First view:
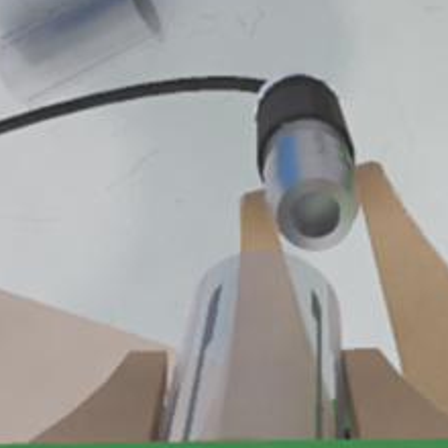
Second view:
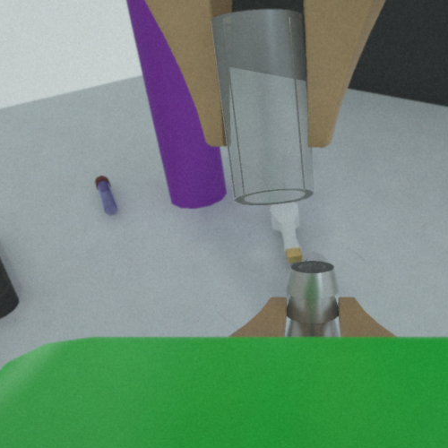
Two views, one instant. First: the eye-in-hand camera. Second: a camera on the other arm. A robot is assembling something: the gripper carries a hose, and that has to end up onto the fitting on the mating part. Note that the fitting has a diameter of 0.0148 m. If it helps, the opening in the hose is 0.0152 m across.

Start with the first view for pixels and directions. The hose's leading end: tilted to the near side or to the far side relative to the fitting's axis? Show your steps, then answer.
If it were straight, the hose would be seen about 26° from end-on
It's seen about 30° from end-on
Its tail end leans 30 - 26 = 4° to the far side, so its leading end points to the near side
So: near side

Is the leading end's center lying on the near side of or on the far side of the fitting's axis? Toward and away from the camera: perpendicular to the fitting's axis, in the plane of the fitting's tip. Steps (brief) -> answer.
The first view: leading end at (264, 317), fitting at (315, 215)
The second view: leading end at (274, 196), fitting at (312, 266)
Let g be the gap along the axis, d the offset away from the first view's camera, and s the offset to the right in the first view
s ≈ -8.4 mm
In the first view it looks 12.3 mm out along the axis: 0.35 g + 0.94 d + 0.07 s = 12.3
In the second view it looks 17.5 mm out along the axis: 0.96 g - 0.29 d - 0.05 s = 17.5
Solving: g = 19.7 mm, d = 6.4 mm
So: far side

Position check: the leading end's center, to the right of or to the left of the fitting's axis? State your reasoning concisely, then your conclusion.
Leading end at (264, 317), fitting at (315, 215)
Gap along the axis ≈ 19.8 mm
Pushed straight on, it lands at (263, 260)
Its miss has a component of 56.6 px left
Scale that way ≈ 6.71 px/mm
Offset = 56.6 / 6.71 = 8.4 mm
So: left
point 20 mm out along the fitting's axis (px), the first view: (324, 267)
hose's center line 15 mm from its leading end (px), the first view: (258, 380)
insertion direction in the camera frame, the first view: [-0.02, -0.33, 0.94]
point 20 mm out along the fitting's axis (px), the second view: (312, 192)
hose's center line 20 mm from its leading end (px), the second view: (266, 112)
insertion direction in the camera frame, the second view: [0.00, 0.97, 0.24]
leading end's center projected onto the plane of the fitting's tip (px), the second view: (276, 272)

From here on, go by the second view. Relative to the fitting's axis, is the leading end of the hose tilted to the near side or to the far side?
far side

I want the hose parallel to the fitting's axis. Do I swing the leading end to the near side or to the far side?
near side
